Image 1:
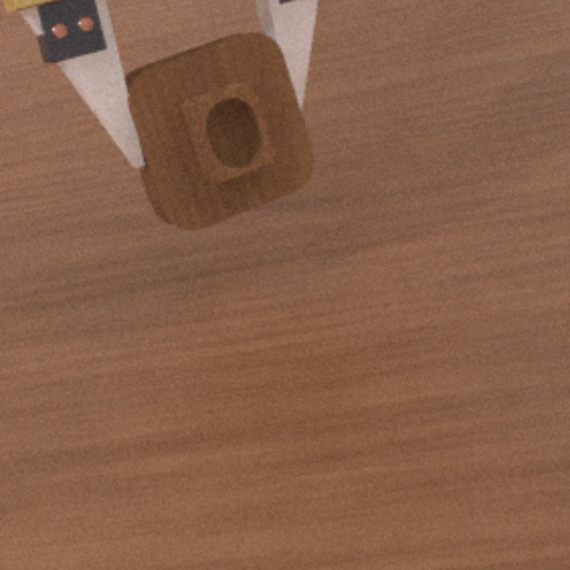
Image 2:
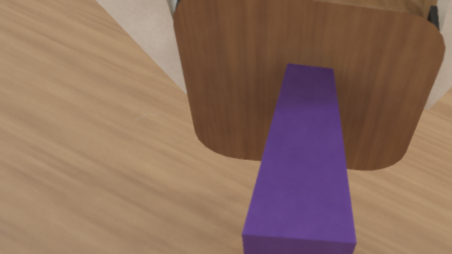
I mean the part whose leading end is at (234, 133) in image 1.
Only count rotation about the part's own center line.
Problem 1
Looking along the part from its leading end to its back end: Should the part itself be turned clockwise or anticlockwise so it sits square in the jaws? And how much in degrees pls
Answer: 4.7° clockwise
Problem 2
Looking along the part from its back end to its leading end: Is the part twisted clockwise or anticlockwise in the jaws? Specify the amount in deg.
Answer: 4.7° clockwise
